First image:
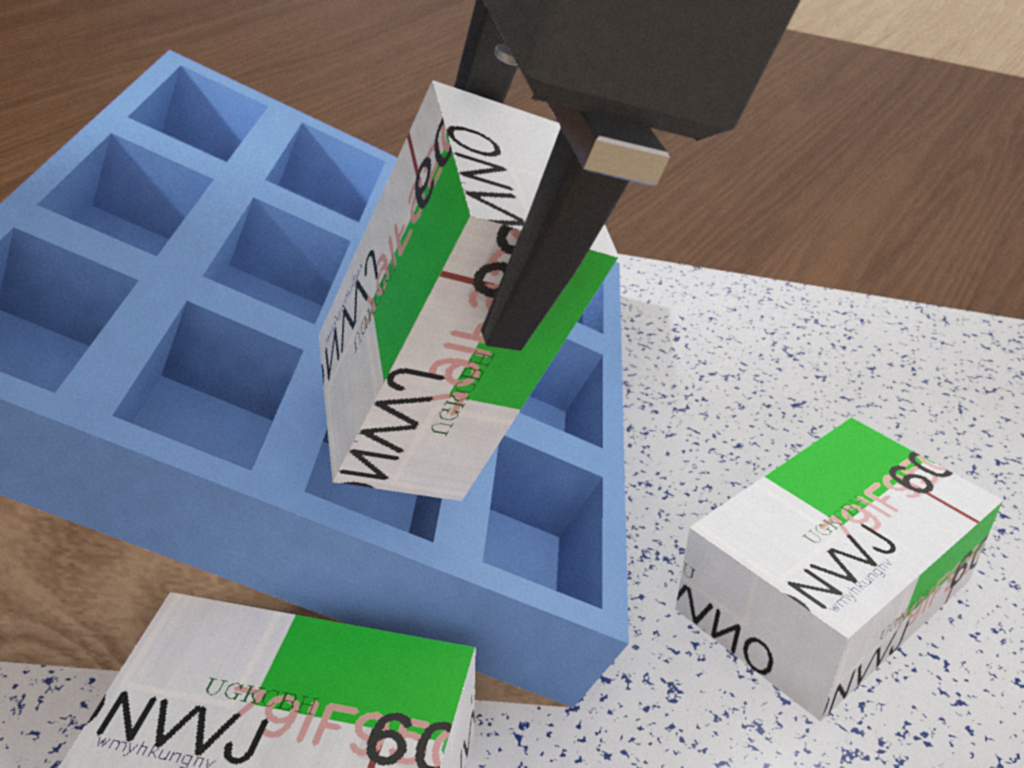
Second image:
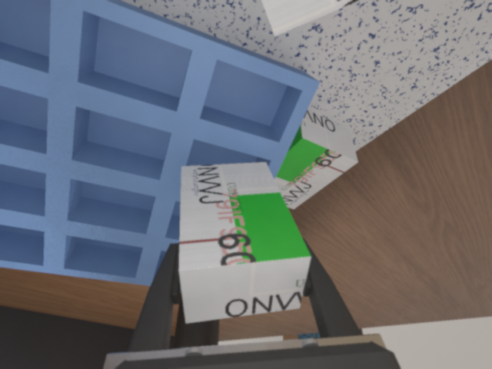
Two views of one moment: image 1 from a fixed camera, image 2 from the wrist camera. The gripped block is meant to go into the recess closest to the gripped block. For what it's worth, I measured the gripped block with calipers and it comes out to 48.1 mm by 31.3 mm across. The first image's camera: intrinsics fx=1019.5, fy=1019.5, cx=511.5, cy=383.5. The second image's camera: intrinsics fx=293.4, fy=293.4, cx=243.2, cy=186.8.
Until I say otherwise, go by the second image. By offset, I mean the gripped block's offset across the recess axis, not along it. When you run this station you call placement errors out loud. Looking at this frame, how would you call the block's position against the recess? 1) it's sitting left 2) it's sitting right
1
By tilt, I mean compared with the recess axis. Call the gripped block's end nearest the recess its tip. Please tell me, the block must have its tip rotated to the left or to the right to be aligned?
To the right.
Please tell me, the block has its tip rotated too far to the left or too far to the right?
Too far to the left.
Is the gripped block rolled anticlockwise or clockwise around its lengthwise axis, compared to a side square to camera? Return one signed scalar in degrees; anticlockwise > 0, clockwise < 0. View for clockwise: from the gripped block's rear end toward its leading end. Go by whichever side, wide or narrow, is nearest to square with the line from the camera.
-9
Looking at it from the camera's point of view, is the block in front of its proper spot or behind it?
behind
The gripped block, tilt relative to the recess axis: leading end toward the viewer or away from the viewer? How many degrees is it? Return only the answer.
1° toward
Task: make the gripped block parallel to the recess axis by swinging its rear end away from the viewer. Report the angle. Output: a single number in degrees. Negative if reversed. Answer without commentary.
-1
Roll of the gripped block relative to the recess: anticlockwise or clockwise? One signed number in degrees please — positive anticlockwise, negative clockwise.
18
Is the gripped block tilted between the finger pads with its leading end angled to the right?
No
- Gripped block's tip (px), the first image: [387, 415]
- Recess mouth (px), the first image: [388, 450]
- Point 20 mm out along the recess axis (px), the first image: [418, 393]
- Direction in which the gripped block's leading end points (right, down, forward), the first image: [-0.43, 0.69, 0.58]
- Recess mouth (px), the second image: [225, 172]
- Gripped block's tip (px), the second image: [224, 187]
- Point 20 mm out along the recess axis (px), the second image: [228, 190]
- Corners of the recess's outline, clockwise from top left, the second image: [193, 139], [271, 160], [252, 201], [180, 184]
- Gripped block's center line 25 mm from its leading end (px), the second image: [229, 213]
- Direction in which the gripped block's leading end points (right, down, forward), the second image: [-0.16, -0.54, 0.82]
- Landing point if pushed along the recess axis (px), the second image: [223, 178]
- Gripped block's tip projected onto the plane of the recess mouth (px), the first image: [372, 443]
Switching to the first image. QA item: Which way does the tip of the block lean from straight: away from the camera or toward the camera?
The tip leans 2° away from the camera.
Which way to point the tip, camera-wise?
Toward the camera.
